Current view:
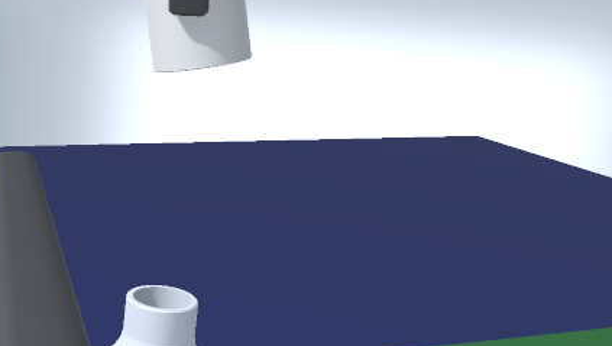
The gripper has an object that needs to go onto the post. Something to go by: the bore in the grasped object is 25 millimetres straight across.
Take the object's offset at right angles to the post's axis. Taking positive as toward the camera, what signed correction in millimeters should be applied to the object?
-4.5 mm
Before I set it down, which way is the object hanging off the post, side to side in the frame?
Right
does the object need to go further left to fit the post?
yes
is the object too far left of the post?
no
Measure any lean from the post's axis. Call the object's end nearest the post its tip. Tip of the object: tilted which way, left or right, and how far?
13° to the right
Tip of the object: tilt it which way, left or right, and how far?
13° to the left
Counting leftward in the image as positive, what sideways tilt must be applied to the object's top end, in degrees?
-13°
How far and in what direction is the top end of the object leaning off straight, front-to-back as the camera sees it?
3° away from the camera
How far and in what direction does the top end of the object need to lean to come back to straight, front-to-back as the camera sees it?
3° toward the camera
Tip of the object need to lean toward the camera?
No
